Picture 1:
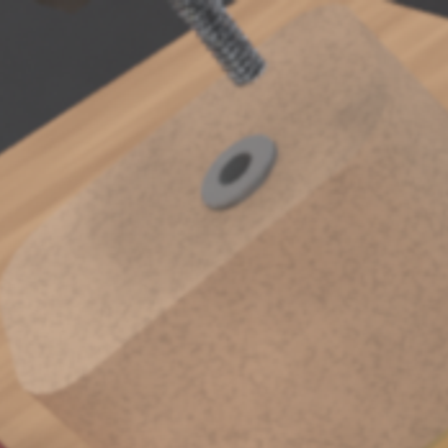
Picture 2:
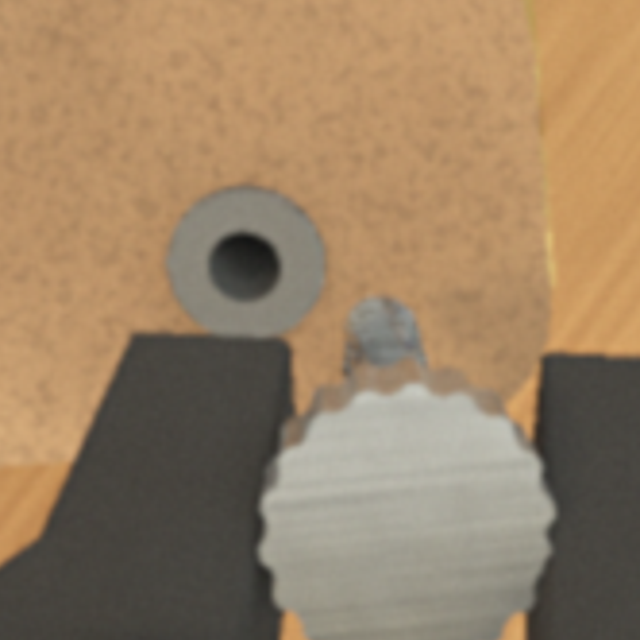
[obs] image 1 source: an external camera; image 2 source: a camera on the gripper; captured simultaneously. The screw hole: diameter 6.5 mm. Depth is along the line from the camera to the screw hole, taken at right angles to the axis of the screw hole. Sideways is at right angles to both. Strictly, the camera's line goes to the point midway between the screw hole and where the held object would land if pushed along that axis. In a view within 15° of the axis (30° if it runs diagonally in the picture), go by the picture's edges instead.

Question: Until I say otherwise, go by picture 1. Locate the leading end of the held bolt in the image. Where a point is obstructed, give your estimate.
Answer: [251, 75]
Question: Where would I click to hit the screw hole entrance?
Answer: [234, 168]
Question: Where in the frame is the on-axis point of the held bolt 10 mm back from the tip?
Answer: [211, 23]
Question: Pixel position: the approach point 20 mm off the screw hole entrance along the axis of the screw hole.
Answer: [145, 81]
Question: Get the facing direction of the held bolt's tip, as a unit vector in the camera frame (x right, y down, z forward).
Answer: [0.48, 0.67, 0.57]
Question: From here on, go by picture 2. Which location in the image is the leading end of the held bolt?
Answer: [380, 331]
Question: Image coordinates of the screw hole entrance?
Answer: [244, 267]
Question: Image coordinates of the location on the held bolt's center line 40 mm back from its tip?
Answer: [403, 499]
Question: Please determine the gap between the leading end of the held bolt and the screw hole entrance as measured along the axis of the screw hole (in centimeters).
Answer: 1.14 cm
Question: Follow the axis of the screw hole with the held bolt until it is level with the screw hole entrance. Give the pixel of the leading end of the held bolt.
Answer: [389, 287]
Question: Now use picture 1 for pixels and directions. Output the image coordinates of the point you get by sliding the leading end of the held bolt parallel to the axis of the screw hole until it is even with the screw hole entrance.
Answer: [302, 125]
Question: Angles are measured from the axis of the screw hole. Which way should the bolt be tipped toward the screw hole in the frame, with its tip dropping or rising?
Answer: rising
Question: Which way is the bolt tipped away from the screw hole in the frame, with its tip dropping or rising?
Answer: dropping
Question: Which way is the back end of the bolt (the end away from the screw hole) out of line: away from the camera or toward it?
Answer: Away from the camera
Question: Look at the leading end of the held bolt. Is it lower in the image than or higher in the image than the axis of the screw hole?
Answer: Higher
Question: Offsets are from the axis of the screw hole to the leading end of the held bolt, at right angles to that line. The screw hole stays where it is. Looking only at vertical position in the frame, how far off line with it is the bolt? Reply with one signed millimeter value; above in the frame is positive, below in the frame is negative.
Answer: +11.6 mm
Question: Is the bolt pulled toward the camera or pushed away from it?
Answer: pulled
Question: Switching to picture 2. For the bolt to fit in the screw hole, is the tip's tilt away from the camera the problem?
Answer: Yes
